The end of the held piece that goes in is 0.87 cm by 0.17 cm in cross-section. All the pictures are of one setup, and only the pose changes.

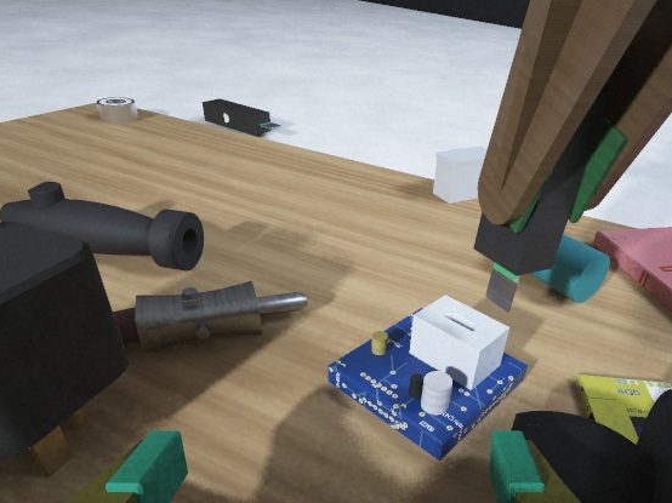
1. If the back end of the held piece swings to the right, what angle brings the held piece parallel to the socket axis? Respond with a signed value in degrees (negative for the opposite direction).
-3
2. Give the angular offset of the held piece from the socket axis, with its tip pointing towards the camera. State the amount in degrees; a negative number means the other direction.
5
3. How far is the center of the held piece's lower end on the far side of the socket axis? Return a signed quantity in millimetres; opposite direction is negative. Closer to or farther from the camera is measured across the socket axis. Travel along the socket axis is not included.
-4

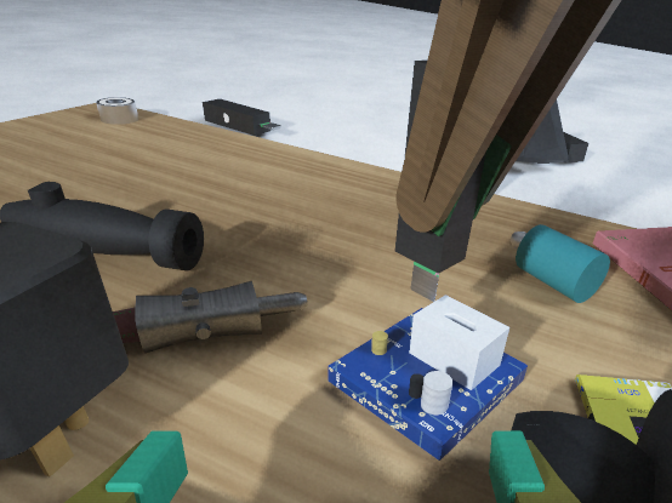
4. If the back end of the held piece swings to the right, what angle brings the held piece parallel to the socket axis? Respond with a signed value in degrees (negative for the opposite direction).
-1
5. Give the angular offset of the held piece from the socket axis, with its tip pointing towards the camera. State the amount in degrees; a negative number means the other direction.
0
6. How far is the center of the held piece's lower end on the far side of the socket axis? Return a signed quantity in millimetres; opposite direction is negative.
7
